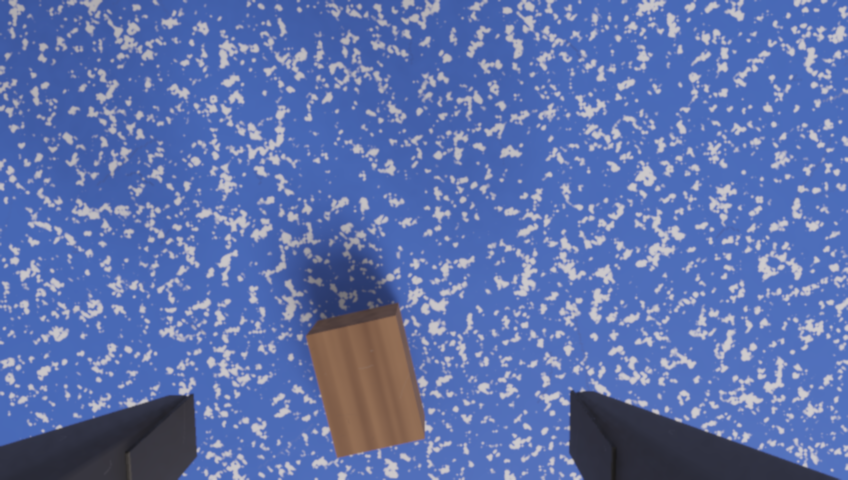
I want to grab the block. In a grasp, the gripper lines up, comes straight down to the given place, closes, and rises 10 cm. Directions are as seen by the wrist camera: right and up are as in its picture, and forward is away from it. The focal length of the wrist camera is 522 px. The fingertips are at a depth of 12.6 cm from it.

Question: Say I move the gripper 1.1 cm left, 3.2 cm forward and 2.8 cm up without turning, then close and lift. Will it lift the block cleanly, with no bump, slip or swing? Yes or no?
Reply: No

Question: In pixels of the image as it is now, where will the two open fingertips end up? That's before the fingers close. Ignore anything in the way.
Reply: [207, 293] and [505, 290]

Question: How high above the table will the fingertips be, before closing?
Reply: 0.4 cm
